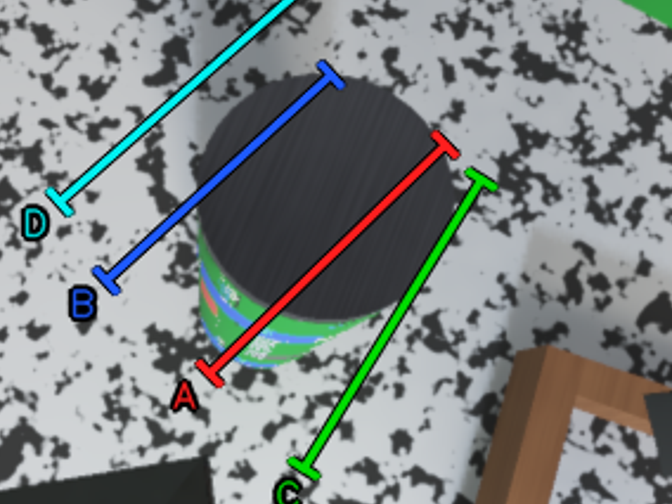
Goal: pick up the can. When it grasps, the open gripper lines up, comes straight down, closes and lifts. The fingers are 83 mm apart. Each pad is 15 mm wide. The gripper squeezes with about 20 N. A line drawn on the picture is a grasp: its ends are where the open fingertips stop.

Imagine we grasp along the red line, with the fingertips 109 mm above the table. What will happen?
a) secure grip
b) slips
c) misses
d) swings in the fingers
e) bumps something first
a
